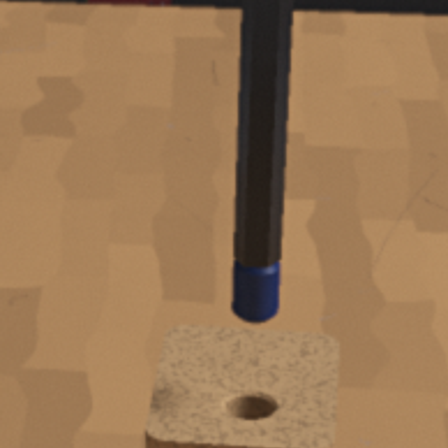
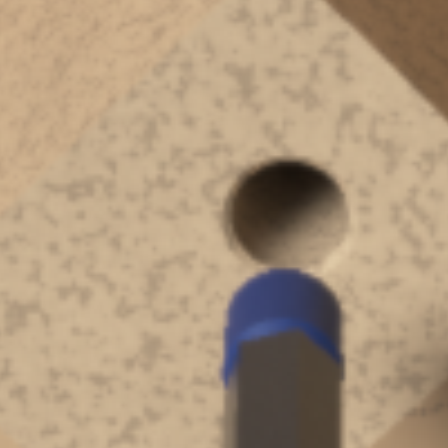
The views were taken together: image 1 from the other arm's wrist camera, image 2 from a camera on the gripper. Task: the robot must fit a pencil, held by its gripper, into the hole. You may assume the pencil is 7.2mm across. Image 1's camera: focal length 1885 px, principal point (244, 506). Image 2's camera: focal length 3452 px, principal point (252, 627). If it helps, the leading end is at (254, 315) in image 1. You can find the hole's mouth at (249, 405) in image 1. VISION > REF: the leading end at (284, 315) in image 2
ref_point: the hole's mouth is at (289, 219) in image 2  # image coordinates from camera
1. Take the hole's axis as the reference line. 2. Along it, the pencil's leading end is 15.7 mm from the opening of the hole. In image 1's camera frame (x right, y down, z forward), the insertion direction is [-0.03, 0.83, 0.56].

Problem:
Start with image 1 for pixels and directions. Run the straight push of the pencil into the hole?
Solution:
Yes. It's lined up and straight, so push it straight in.
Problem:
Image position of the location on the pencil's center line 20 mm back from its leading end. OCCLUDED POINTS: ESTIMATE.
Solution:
(259, 192)
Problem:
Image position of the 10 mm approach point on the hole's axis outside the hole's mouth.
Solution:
(252, 348)
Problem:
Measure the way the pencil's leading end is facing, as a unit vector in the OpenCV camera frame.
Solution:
[-0.03, 0.83, 0.56]
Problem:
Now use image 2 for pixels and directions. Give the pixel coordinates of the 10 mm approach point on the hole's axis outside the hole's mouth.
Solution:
(288, 279)
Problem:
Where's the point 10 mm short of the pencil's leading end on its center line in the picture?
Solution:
(283, 384)
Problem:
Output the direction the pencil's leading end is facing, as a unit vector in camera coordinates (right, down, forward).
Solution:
[0.02, -0.48, 0.88]
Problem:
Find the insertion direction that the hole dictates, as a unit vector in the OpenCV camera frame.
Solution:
[0.02, -0.48, 0.88]
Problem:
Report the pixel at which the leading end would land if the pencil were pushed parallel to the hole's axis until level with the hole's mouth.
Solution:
(286, 219)
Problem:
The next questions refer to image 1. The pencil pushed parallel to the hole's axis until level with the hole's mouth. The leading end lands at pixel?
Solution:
(250, 404)
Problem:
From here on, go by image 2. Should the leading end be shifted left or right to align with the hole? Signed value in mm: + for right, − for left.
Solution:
0
